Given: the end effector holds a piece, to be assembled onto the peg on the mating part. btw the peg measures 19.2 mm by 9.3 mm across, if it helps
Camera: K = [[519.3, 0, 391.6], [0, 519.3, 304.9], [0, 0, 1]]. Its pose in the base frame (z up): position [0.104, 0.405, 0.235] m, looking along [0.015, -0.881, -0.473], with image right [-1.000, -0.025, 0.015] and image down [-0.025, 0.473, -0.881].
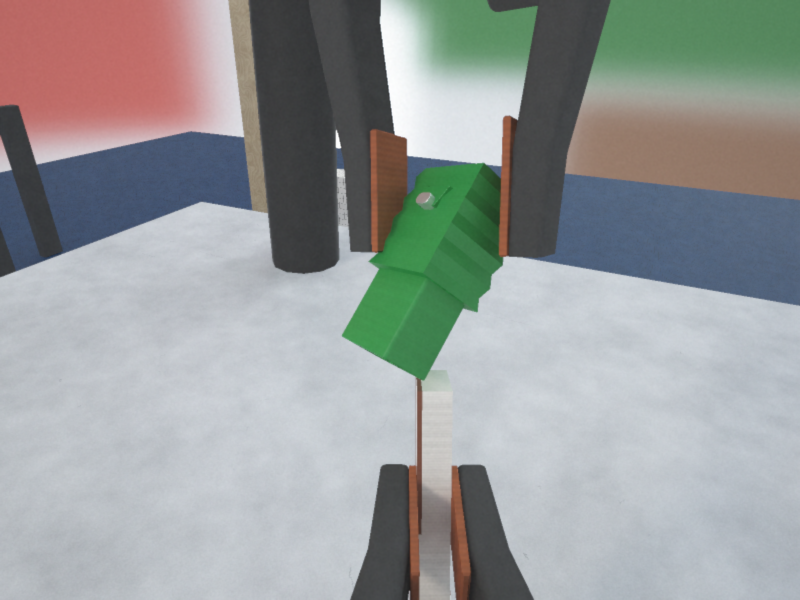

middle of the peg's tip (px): [432, 380]
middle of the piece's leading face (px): [380, 357]
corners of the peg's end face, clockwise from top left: [415, 370], [446, 370], [452, 391], [417, 391]
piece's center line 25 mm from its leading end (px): [424, 278]
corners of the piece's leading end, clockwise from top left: [339, 335], [383, 358], [425, 382], [378, 357]
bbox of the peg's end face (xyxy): [415, 370, 452, 391]
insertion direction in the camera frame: [0.01, 0.99, 0.16]
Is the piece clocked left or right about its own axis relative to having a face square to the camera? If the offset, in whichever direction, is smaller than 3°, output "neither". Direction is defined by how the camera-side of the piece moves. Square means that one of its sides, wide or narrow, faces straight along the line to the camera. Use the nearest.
right
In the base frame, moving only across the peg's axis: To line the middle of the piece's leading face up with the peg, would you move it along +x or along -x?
-x
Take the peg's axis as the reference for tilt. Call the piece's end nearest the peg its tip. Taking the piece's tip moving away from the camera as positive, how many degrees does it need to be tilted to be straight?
17.8°
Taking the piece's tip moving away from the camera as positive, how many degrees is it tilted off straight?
-17.8°
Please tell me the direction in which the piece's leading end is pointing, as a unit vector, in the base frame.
[0.46, 0.52, -0.72]
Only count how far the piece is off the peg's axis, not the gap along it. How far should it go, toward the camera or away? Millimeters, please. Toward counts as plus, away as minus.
-2.5 mm
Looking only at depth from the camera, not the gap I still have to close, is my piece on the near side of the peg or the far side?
It's on the near side.
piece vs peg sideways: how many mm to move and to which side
14.4 mm, right
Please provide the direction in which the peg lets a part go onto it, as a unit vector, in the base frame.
[-0.03, 0.32, -0.95]
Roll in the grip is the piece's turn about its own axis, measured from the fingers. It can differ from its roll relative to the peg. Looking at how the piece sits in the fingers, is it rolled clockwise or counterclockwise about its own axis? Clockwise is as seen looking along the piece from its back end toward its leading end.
clockwise
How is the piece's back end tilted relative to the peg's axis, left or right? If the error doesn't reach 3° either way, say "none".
right
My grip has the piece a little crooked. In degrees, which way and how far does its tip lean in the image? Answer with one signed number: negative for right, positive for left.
28.6°
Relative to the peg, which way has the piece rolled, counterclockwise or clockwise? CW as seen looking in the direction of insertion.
counterclockwise
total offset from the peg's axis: 14.6 mm
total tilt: 33.3°
